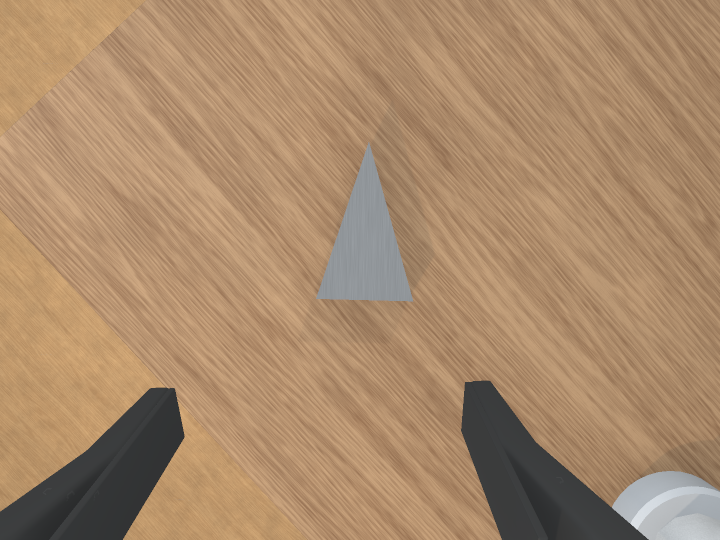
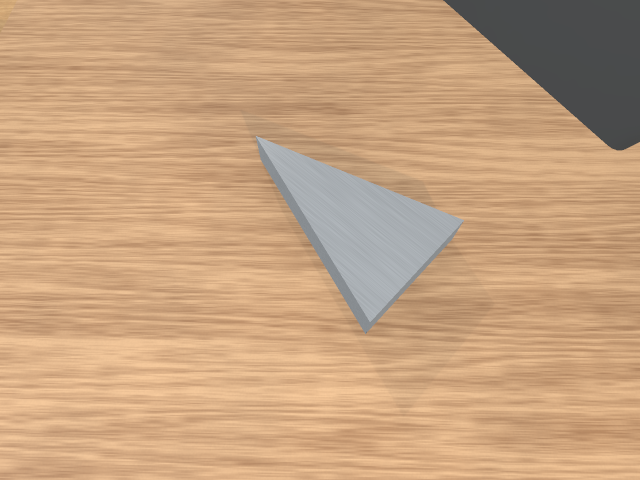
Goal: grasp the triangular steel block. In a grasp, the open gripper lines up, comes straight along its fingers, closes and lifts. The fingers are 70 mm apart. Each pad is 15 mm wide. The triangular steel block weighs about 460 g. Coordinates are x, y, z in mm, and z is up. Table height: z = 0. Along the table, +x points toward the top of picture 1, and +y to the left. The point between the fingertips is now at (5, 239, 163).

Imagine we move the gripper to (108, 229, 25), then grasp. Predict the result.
The fingers miss it, and close on air.

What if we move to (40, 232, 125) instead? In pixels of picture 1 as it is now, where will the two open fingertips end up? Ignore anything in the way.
(248, 267) and (451, 263)

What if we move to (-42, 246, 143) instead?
(190, 537) and (418, 532)

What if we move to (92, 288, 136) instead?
(54, 98) and (281, 94)

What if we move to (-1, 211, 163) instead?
(290, 435) and (571, 429)
